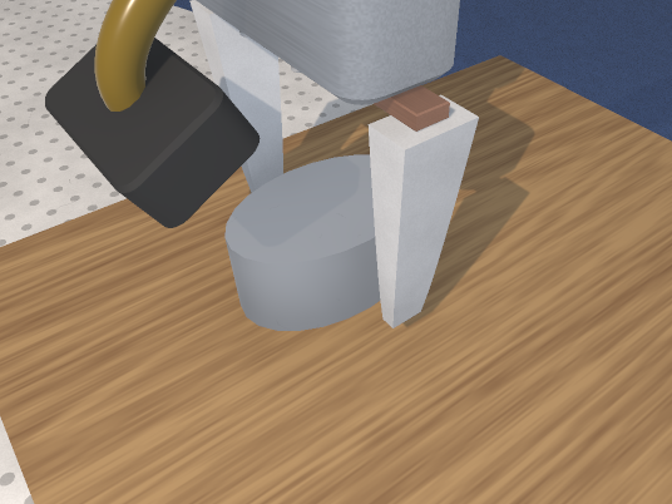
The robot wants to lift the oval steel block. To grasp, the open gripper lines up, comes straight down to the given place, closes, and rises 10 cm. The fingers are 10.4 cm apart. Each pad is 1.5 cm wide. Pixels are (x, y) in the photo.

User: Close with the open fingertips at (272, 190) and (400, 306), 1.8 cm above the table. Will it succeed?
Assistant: Yes
